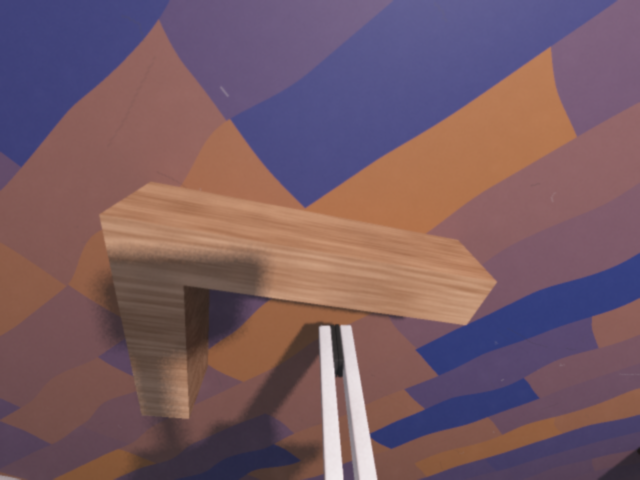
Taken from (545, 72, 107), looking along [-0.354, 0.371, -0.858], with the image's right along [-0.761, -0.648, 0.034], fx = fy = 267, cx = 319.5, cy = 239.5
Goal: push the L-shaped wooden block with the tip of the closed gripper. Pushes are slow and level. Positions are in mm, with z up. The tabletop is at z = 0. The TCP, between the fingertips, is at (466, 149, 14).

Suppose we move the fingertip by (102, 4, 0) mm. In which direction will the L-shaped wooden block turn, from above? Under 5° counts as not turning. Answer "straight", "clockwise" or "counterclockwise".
straight

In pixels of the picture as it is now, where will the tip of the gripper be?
(127, 224)

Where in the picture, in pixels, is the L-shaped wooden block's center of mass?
(249, 290)

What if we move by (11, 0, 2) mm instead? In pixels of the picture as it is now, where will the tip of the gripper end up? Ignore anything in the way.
(318, 327)

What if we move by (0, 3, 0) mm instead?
(330, 335)
